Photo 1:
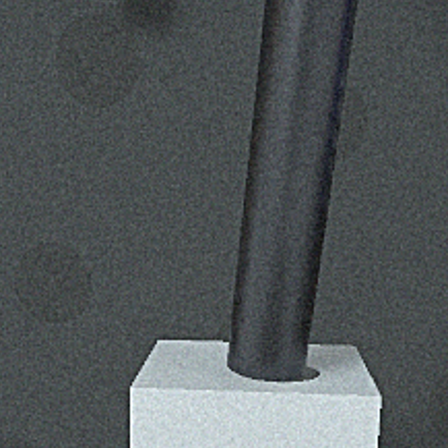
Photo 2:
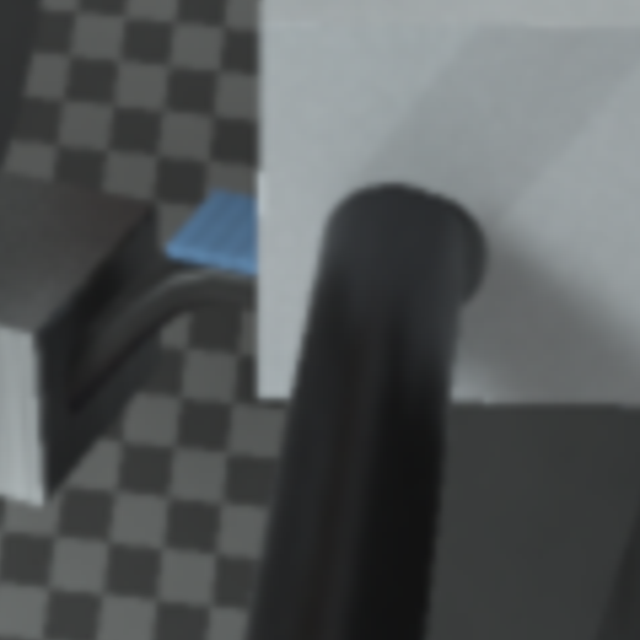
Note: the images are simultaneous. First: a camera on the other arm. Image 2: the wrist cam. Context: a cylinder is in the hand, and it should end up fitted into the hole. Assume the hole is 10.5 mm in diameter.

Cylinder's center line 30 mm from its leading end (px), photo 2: [348, 543]
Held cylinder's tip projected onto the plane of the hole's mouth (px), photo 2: [394, 239]
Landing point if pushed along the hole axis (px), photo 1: [265, 373]
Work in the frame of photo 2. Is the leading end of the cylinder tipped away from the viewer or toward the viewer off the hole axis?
Toward
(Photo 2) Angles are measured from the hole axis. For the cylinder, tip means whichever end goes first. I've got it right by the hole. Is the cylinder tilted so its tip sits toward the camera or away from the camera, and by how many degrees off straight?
Tip toward the camera, 4°
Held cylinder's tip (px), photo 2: [394, 245]
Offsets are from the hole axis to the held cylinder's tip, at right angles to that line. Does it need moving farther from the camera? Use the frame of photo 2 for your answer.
Yes.
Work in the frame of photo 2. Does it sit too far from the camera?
No.
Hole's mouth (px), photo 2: [410, 259]
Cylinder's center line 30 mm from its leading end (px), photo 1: [297, 112]
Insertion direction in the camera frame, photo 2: [0.06, -0.58, 0.81]
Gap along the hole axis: 0.8 mm
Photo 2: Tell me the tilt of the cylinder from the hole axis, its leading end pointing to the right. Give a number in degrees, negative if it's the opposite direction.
6
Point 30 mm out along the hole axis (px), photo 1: [288, 119]
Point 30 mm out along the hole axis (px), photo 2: [426, 528]
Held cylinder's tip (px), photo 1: [265, 367]
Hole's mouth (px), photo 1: [277, 371]
